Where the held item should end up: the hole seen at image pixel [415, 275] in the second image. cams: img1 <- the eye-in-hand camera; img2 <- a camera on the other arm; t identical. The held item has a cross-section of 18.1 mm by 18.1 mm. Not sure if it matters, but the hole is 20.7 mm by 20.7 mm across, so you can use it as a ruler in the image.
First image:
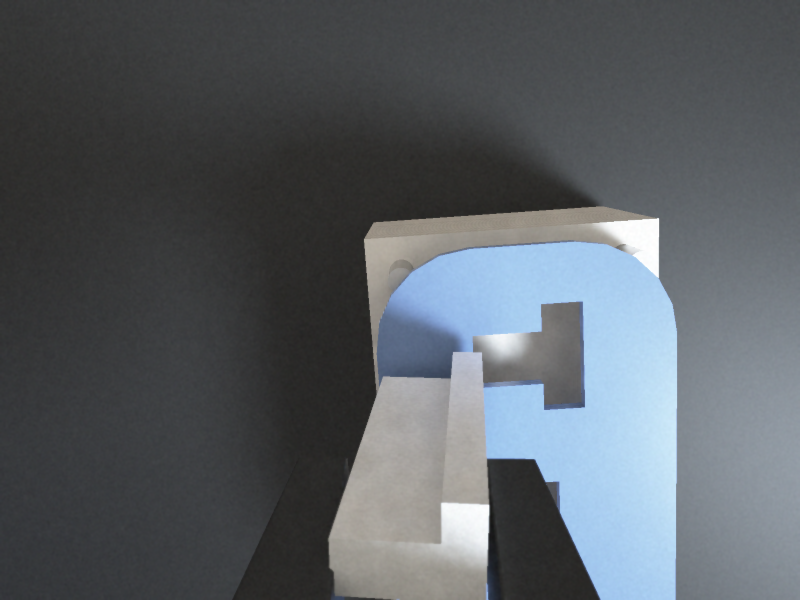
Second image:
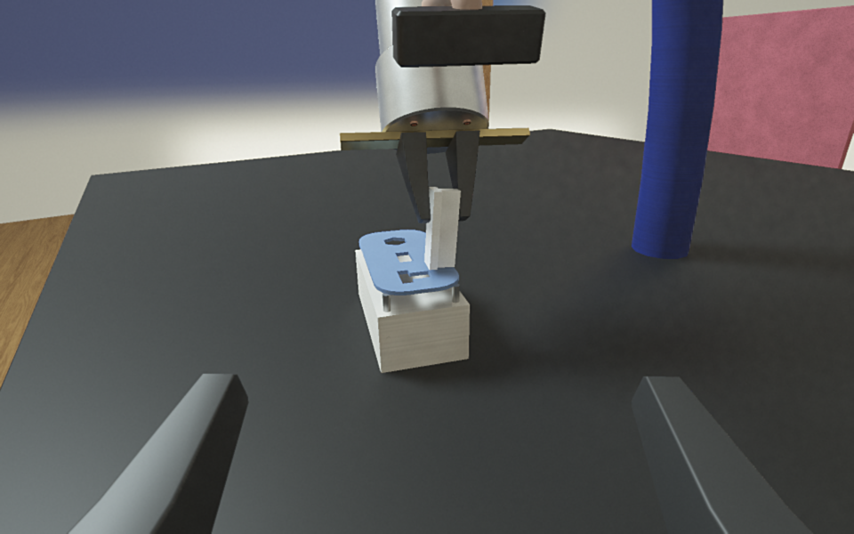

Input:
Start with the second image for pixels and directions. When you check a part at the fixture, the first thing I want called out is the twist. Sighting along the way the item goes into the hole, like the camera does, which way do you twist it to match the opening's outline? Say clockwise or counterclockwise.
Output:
counterclockwise

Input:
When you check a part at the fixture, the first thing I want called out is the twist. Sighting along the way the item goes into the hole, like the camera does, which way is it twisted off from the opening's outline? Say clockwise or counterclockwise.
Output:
clockwise

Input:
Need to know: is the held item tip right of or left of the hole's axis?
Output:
Right

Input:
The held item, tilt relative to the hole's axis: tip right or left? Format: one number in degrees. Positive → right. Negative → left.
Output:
-4

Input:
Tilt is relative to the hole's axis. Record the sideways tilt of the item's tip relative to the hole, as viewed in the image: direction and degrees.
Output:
Left, 4°

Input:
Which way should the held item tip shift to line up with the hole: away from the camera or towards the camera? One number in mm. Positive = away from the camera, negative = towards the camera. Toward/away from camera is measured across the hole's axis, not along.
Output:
-9.8

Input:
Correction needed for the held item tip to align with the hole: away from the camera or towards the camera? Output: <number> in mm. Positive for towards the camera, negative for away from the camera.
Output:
9.8

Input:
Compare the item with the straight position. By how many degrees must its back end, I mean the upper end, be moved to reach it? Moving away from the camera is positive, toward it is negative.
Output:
-5°

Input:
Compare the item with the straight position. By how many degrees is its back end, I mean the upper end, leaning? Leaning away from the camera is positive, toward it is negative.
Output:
+5°
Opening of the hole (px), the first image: [528, 358]
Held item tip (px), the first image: [431, 397]
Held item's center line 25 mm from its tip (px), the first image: [422, 462]
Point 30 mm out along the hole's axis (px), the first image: [564, 416]
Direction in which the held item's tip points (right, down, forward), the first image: [0.10, -0.26, 0.96]
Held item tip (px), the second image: [440, 265]
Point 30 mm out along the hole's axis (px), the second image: [413, 232]
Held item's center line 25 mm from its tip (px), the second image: [442, 229]
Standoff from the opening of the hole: 2.7 mm
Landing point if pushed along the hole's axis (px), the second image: [440, 269]
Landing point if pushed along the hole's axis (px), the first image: [431, 392]
